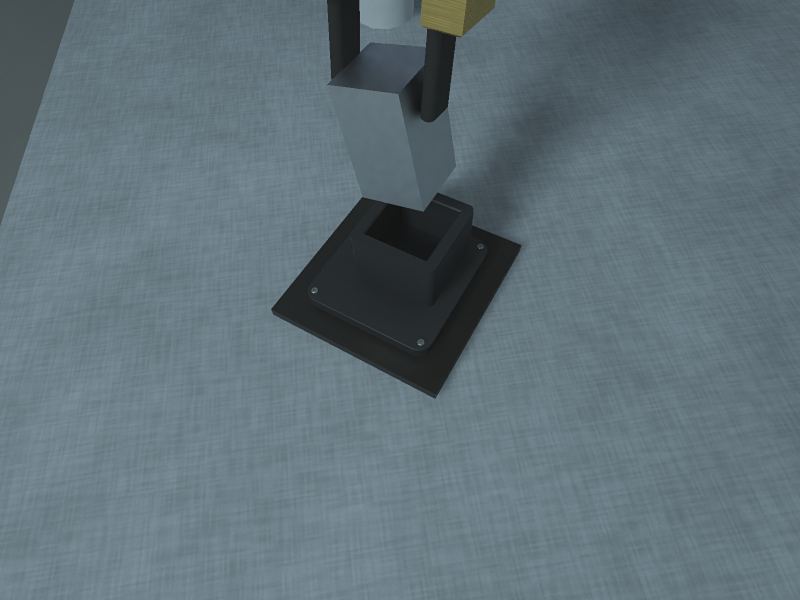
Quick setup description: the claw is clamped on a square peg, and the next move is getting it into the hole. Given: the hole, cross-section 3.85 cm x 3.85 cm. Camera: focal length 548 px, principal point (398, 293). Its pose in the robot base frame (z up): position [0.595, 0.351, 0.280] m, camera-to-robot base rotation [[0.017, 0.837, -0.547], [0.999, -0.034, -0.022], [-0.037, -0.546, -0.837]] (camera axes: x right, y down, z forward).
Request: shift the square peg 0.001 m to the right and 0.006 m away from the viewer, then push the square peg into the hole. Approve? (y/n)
No. That move goes the wrong way. Tilt the square peg's rear end 9 degrees to the right and 7 degrees toward the viewer, pivoting on its leading end. Shift the square peg 0.001 m to the right and 0.006 m toward the viewer. Then guide it straight in.
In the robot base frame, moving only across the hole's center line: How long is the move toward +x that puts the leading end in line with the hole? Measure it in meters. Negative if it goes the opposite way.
+0.006
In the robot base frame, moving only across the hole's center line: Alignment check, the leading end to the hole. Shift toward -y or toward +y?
+y
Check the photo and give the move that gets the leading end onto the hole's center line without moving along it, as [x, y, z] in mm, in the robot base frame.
[6.3, 1.0, 0.0]
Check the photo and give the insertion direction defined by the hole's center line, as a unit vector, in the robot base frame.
[0.00, 0.00, -1.00]
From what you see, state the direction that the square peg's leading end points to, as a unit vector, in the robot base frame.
[0.12, 0.16, -0.98]
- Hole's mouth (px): (412, 221)
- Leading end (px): (409, 181)
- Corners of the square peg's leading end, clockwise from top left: (397, 154), (456, 166), (423, 211), (362, 197)
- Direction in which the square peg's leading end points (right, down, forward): [0.19, 0.63, 0.75]
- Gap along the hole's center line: 0.025 m
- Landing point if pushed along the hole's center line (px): (410, 213)
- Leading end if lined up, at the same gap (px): (411, 190)
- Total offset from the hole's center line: 0.006 m
